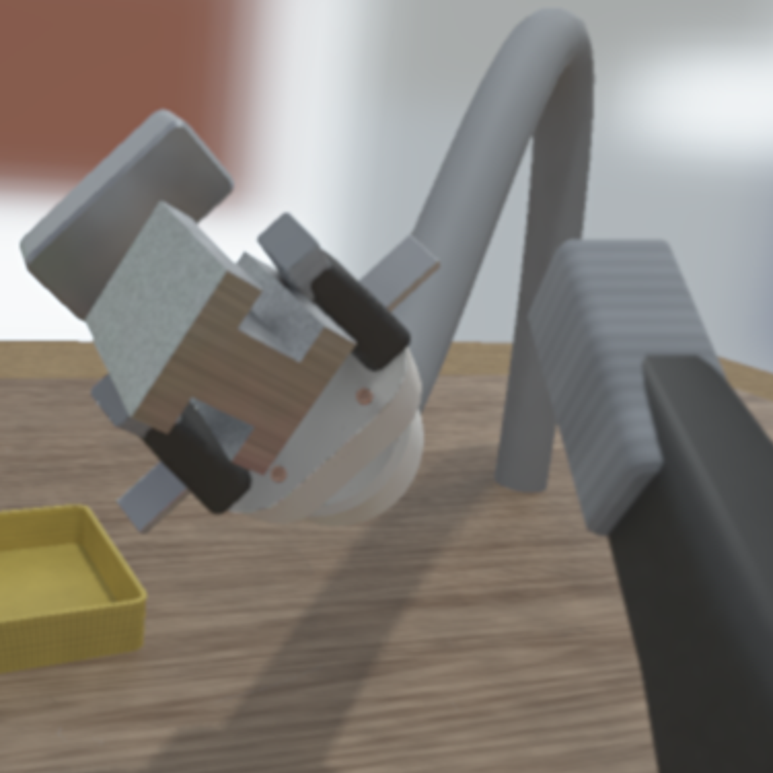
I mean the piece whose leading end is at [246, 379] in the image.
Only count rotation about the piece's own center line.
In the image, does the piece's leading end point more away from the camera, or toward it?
Toward
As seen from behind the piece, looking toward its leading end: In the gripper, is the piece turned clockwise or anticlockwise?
Clockwise
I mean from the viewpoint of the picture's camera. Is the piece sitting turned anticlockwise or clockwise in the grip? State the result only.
Anticlockwise
